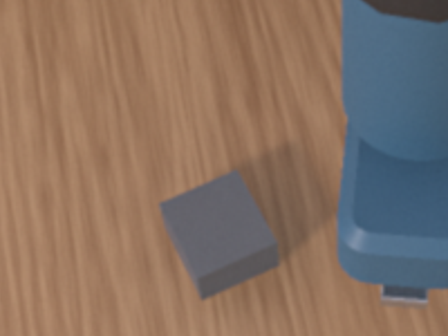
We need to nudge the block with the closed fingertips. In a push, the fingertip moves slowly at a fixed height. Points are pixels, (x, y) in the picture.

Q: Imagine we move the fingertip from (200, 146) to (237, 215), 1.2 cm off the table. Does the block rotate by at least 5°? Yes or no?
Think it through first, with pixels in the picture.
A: In the picture, it goes mostly down.
The center of mass is at (219, 234).
The push's line passes right of the center of mass.
Pushing down, right of the center of mass, turns it clockwise.
Answer: Yes
